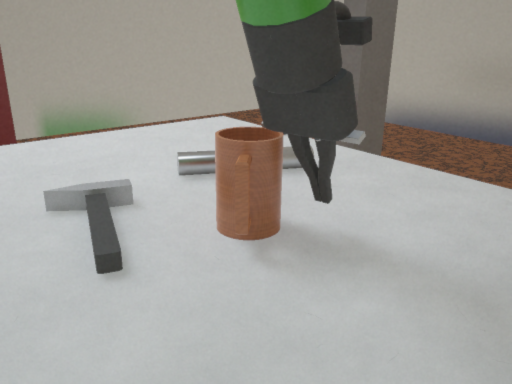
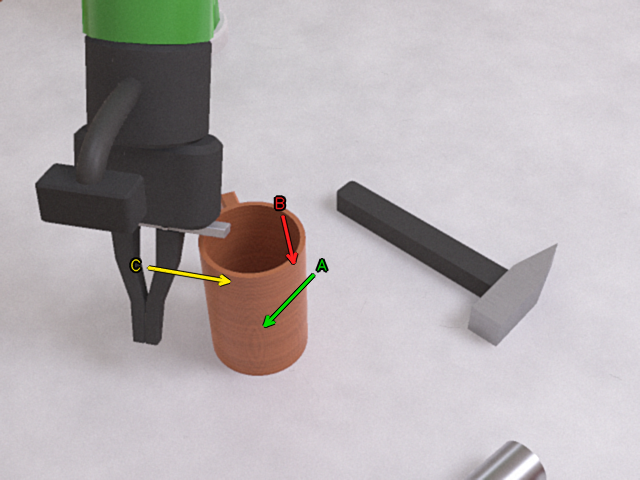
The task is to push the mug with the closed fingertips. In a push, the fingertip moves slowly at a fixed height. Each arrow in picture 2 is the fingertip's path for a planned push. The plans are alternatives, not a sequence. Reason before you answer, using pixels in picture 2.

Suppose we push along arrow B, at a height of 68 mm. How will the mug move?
Center of mass: (253, 289)
Path: (282, 216) to (293, 262)
Looking along the push, its line passes 28 mm left of the center of mass.
Pushing on the left turns it clockwise.
Answer: It slides, and turns clockwise by about 25° (seen from above).

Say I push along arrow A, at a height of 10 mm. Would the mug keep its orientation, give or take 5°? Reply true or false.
Center of mass: (253, 289)
Path: (313, 275) to (265, 325)
Looking along the push, its line passes 7 mm left of the center of mass.
Pushing on the left turns it clockwise.
Answer: false
